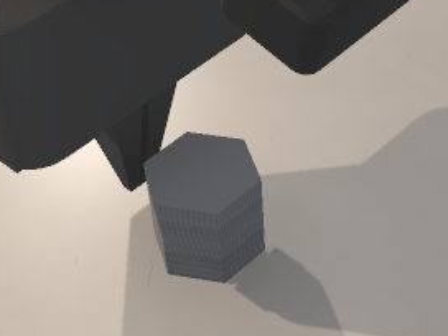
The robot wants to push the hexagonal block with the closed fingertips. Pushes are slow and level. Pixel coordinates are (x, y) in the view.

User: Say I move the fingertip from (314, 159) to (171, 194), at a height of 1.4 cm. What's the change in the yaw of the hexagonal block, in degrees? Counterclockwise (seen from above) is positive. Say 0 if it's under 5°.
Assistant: 61
